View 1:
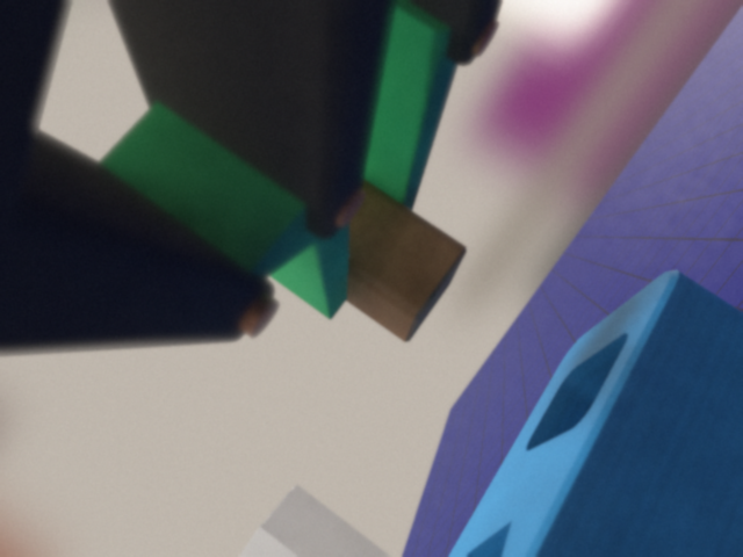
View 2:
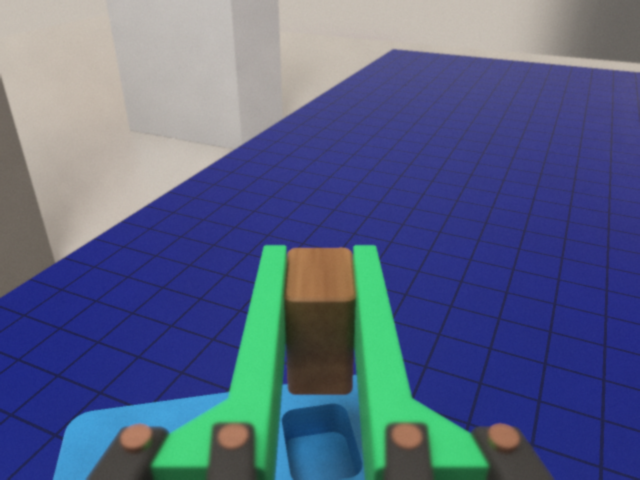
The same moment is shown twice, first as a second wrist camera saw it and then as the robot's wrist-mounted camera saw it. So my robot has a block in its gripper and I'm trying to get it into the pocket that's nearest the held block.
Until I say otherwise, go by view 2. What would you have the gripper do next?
Roll the block 11 degrees anticlockwise, as seen from its rear end. Then guide it straight in.
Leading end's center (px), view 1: (436, 299)
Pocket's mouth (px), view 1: (573, 394)
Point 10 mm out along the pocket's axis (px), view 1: (528, 363)
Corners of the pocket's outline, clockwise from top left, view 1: (567, 372), (634, 325), (582, 423), (520, 454)
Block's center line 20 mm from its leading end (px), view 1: (351, 241)
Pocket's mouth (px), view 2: (320, 441)
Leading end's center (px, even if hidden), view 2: (320, 365)
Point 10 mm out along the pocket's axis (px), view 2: (320, 418)
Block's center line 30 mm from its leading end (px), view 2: (319, 273)
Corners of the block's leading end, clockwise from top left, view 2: (293, 338), (346, 338), (350, 395), (289, 395)
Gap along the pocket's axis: 30.9 mm
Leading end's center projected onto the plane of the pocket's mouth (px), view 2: (320, 441)
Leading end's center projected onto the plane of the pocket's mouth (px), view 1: (573, 394)
